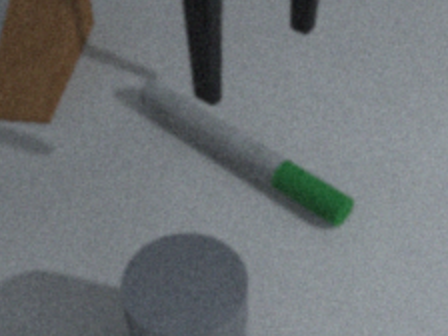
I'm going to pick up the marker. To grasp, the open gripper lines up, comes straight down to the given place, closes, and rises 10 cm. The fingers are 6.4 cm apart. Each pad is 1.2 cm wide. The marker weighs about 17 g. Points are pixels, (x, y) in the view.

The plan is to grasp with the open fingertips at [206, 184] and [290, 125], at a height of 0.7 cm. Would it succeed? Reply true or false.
true
